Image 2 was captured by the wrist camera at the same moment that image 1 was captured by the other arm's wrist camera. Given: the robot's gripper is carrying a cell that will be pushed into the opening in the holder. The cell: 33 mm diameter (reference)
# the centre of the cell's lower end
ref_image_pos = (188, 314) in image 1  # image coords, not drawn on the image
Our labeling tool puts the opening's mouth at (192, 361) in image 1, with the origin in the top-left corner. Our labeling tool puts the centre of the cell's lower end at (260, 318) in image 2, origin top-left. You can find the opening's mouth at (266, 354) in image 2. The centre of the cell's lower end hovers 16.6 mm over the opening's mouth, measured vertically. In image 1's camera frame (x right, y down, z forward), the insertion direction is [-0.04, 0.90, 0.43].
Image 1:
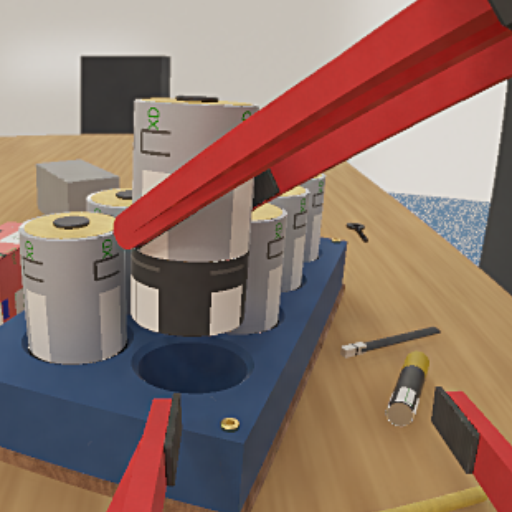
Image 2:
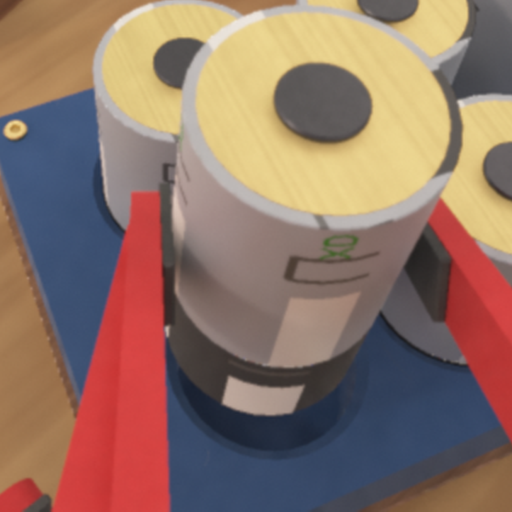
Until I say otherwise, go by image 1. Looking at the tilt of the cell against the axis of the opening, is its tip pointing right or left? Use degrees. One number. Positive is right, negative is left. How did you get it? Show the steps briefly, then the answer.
Tip at (188, 314)
50 mm back along its center line: (195, 141)
If it were straight, that would be at (192, 142)
The difference has a component of 2.2 px right
At about 3.76 px/mm, that's 2.2 / 3.76 = 0.6 mm
Its upper end leans asin(0.6 / 50) = 1° that way, so its tip points left
Answer: -1

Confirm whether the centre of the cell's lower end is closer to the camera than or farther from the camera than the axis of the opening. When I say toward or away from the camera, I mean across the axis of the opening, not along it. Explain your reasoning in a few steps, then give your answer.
Image 1: tip at (188, 314), opening at (192, 361)
Image 2: tip at (260, 318), opening at (266, 354)
Let g be the gap along the axis, d the offset away from image 1's camera, and s the offset to the right in image 1
s ≈ -1.7 mm
In image 1 it looks 13.7 mm out along the axis: 0.88 g + 0.48 d = 13.7
In image 2 it looks 5.4 mm out along the axis: 0.37 g + 0.81 d - 0.46 s = 5.4
Solving: g = 16.6 mm, d = -1.9 mm
Answer: closer

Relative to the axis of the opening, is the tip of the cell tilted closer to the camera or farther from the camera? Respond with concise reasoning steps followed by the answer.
If it were straight, the cell would be seen about 66° from end-on
It's seen about 68° from end-on
Its upper end leans 68 - 66 = 2° farther from the camera, so its tip points closer to the camera
Answer: closer

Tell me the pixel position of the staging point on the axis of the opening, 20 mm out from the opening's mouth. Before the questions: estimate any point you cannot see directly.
(194, 301)

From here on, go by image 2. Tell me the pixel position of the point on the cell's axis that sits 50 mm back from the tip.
(306, 156)

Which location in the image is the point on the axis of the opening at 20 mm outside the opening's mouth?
(277, 310)

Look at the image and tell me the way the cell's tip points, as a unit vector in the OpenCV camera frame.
[-0.01, 0.61, 0.79]

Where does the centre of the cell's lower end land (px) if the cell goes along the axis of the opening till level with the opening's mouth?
(252, 354)

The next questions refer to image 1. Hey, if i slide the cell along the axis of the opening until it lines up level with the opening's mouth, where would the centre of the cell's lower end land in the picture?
(187, 364)

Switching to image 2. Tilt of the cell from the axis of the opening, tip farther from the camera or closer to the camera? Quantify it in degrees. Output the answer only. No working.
closer, 1°

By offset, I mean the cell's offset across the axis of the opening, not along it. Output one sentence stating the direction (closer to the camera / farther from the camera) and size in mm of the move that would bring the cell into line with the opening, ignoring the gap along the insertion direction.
Move it 0.8 mm farther from the camera.
